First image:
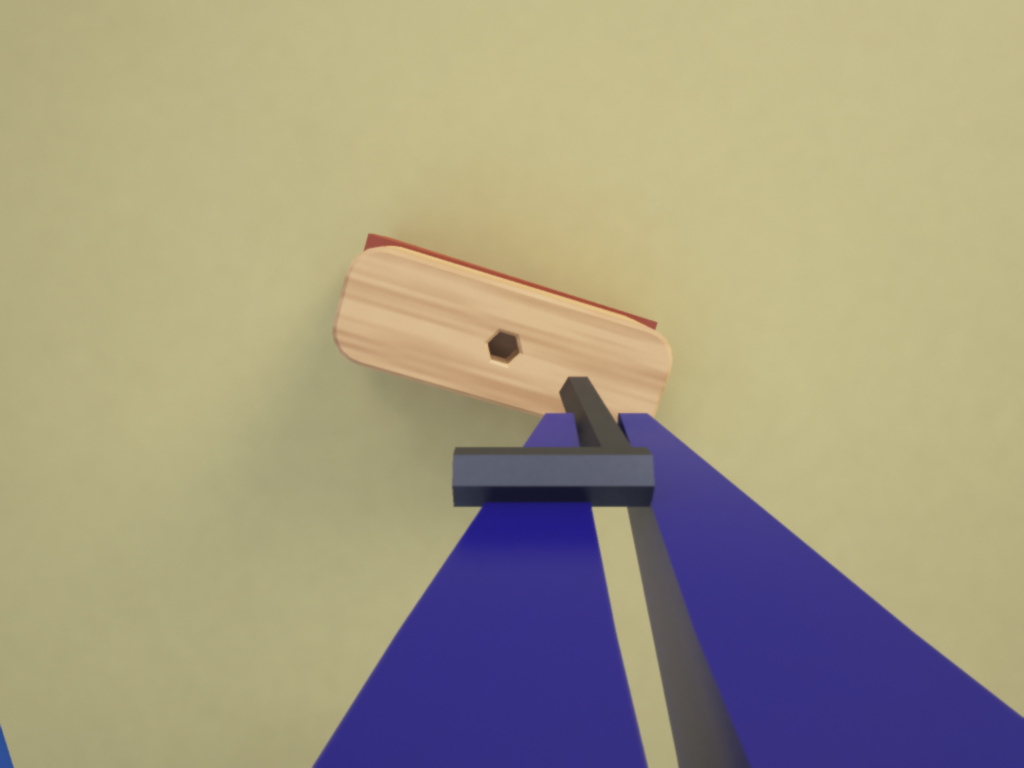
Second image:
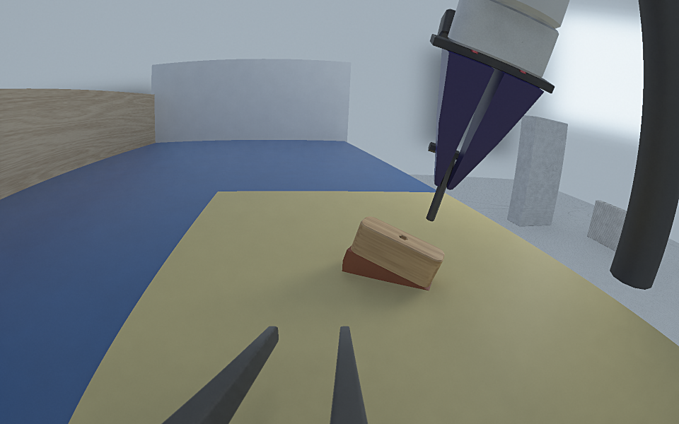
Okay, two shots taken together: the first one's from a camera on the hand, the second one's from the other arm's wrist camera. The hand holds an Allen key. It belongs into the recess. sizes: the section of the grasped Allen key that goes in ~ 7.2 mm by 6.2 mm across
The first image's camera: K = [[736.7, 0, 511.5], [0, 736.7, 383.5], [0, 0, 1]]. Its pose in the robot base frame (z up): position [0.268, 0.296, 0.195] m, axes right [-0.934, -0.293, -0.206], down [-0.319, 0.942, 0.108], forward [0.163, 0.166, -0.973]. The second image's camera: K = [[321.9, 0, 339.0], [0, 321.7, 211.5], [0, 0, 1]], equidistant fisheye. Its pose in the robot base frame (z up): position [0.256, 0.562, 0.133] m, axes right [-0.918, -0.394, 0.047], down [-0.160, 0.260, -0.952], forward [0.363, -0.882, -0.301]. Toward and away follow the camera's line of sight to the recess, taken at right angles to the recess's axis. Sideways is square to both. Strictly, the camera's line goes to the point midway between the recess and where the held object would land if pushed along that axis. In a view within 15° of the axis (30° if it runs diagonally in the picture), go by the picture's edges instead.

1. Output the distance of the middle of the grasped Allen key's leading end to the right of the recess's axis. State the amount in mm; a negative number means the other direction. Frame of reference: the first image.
12.9
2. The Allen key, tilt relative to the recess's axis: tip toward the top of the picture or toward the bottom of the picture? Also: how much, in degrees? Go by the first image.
1° down
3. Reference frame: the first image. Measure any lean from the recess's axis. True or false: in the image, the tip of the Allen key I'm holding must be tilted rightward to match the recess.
False
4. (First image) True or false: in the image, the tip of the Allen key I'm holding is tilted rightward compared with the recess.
True
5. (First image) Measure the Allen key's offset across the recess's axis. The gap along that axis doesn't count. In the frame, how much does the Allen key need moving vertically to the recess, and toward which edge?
5.0 mm, toward the top edge
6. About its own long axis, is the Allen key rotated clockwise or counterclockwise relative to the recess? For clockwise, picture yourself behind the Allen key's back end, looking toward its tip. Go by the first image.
Counterclockwise
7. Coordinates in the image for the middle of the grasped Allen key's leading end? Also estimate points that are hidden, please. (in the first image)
(577,391)
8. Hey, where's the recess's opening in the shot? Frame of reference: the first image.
(503,348)
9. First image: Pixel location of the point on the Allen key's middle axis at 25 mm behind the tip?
(591,420)
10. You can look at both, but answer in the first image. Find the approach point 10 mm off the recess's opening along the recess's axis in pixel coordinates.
(506,355)
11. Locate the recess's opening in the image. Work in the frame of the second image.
(403,237)
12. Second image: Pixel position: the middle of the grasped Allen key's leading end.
(429,219)
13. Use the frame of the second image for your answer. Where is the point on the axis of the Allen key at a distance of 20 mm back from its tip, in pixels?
(438,196)
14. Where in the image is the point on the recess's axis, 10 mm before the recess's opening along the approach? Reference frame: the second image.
(407,227)
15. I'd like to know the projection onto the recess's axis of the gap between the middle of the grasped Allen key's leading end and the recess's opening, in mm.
23.9
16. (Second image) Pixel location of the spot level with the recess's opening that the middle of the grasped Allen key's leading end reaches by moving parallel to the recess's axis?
(418,244)
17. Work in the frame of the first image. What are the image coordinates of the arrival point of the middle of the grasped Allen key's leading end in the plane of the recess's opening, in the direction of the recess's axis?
(561,370)
